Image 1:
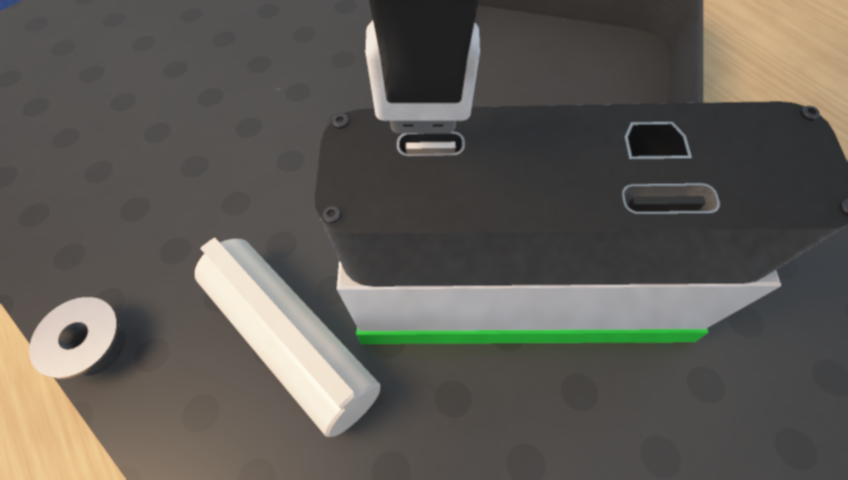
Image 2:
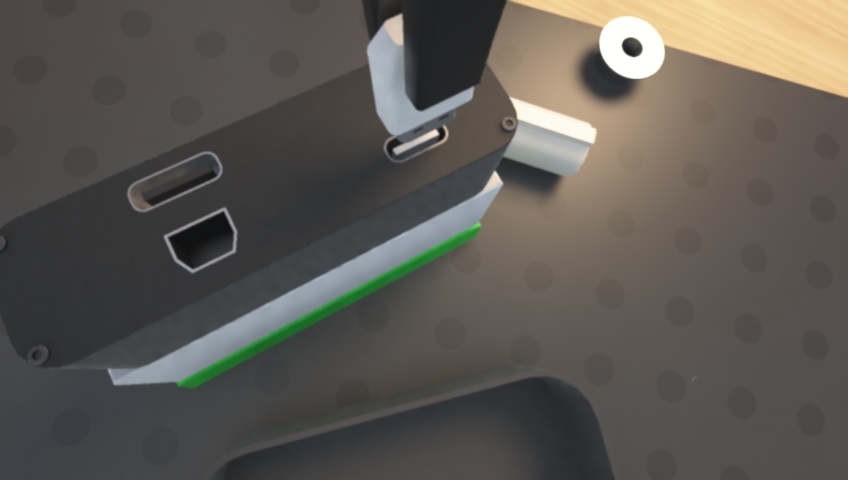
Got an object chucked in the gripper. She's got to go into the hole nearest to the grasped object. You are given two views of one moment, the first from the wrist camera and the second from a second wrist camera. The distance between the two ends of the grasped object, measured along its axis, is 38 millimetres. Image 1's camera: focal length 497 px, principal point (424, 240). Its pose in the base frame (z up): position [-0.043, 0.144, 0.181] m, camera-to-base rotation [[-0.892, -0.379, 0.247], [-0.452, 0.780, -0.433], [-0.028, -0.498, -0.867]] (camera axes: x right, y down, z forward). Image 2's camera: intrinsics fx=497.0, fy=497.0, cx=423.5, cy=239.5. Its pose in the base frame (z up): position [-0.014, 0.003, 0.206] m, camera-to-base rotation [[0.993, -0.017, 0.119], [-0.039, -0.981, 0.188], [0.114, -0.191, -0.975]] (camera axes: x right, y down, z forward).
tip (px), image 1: (423, 123)
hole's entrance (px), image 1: (430, 143)
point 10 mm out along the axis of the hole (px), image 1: (430, 121)
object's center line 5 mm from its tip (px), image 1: (423, 113)
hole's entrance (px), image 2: (416, 140)
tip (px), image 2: (424, 123)
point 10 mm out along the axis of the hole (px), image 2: (418, 123)
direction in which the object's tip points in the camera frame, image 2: [0.00, 0.33, 0.94]
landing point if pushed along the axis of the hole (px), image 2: (422, 137)
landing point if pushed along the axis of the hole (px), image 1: (423, 143)
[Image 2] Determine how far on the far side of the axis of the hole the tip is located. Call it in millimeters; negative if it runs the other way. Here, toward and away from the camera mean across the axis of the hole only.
1.1
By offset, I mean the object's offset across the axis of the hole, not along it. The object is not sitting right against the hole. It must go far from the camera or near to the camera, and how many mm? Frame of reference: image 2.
Near to the camera, by 1.1 mm.
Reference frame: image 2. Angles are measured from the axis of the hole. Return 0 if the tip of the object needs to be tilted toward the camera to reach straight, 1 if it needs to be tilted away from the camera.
1
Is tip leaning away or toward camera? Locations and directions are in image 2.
toward
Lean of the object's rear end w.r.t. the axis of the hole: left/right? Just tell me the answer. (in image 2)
left
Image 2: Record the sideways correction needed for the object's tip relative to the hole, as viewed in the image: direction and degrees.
Left, 5°
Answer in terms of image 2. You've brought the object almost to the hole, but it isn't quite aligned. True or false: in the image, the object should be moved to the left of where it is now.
True
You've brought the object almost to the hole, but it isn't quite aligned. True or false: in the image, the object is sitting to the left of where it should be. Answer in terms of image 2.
False
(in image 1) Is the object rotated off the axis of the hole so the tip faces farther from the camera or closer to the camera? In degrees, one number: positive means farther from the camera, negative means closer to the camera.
6
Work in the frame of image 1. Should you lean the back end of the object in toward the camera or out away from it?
away
